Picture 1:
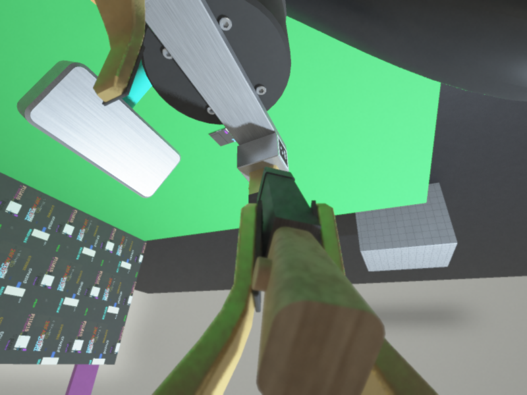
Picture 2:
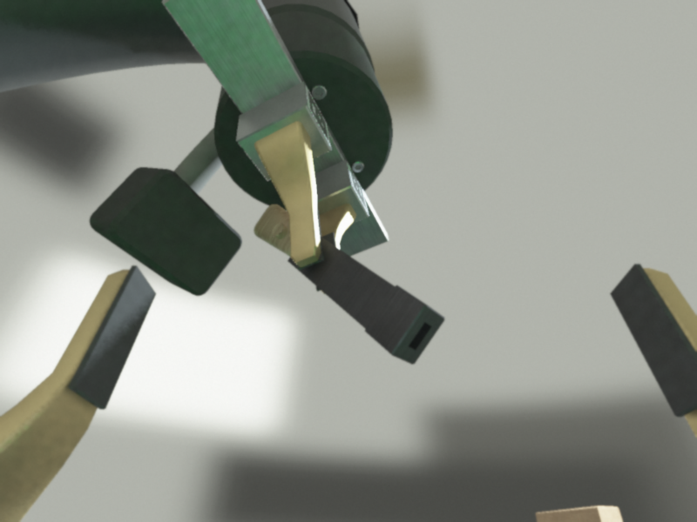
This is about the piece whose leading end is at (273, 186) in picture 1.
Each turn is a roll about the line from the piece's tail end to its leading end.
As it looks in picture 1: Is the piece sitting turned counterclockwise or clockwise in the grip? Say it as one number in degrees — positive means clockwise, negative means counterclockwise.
14
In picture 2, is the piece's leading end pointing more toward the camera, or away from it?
toward
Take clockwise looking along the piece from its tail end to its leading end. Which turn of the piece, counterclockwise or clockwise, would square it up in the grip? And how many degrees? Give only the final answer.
14° counterclockwise
